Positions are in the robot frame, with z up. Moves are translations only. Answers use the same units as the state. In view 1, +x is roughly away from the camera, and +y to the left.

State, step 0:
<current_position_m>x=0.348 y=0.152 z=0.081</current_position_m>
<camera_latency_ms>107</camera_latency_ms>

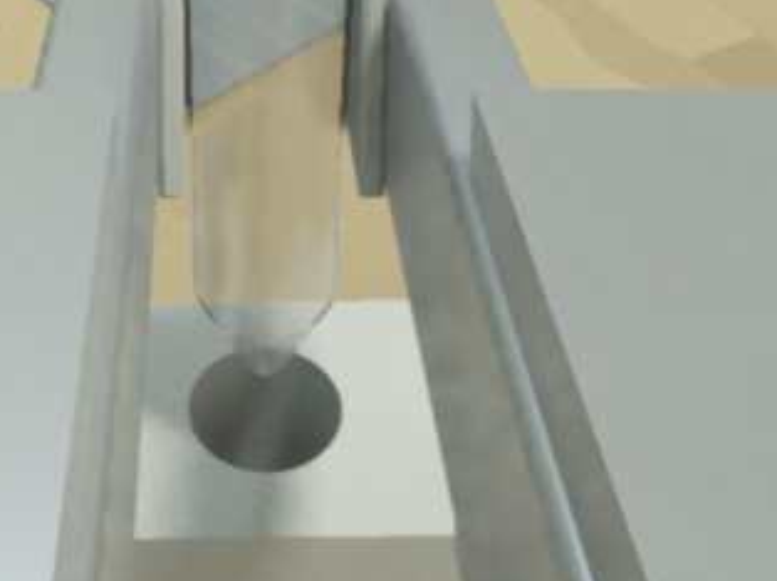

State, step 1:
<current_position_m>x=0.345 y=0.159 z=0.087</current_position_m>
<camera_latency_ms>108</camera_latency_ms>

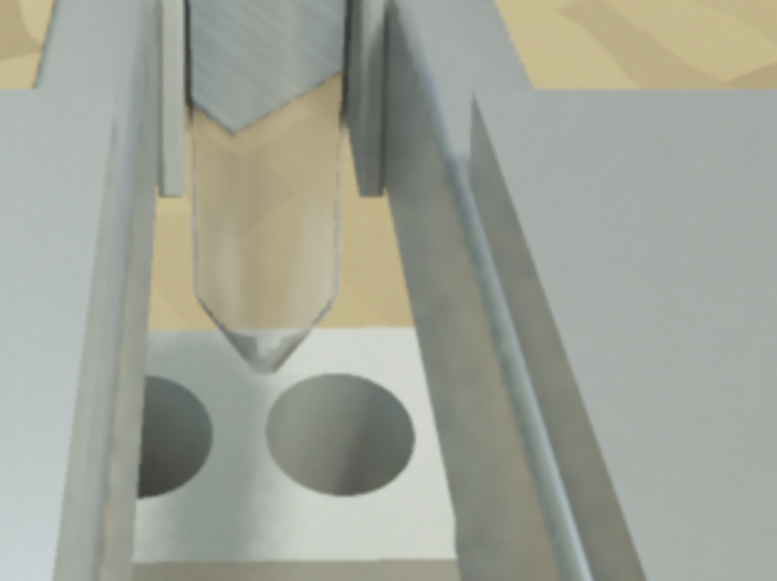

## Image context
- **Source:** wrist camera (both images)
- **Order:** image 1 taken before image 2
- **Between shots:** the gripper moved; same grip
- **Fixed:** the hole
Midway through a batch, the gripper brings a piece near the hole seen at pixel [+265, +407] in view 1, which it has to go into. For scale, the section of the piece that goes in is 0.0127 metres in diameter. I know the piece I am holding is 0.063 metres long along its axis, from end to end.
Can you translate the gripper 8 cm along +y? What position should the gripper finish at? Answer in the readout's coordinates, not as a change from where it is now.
x=0.345 y=0.239 z=0.087
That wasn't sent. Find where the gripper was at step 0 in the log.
x=0.348 y=0.152 z=0.081
